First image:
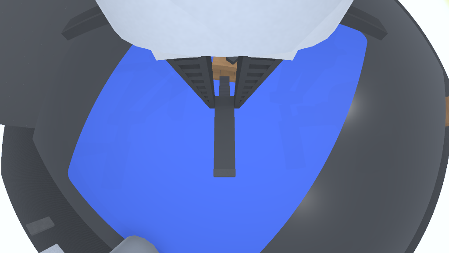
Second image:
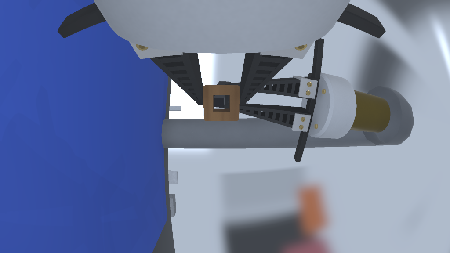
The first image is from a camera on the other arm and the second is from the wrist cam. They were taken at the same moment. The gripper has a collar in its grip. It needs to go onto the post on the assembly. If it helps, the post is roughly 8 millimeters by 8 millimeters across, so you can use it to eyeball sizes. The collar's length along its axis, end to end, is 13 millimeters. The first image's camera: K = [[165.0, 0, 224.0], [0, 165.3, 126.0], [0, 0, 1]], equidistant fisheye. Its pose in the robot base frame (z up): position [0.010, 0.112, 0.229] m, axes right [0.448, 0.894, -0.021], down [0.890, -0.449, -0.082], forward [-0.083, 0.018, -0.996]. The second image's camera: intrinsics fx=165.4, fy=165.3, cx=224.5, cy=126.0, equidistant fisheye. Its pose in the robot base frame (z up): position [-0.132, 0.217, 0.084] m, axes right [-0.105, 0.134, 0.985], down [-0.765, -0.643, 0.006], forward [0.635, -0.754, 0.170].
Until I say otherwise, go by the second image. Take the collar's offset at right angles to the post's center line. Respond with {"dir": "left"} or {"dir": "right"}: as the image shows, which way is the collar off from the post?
{"dir": "right"}
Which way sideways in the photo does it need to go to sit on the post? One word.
left
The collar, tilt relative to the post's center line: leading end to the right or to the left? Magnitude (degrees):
left, 2°
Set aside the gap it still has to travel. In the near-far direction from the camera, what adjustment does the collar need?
Move it farther from the camera.
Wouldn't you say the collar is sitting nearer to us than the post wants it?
Yes
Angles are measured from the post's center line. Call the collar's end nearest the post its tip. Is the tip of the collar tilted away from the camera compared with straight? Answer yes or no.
yes
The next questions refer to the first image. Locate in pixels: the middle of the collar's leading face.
[227, 74]
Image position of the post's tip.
[224, 78]
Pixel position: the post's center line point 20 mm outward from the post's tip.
[224, 60]
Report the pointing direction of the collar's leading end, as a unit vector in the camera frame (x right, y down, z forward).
[-0.13, 0.97, -0.22]
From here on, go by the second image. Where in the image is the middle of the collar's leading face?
[221, 101]
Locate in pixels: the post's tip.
[218, 102]
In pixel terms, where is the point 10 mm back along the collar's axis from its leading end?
[221, 102]
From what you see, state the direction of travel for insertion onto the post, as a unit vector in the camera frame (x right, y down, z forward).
[0.06, -0.39, 0.92]
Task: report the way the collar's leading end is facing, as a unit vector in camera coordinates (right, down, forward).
[-0.02, -0.27, 0.96]
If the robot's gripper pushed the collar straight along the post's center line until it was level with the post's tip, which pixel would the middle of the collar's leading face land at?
[221, 100]
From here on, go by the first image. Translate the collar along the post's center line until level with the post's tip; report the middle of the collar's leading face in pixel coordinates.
[227, 76]
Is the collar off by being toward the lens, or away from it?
Toward the lens, 2 mm.
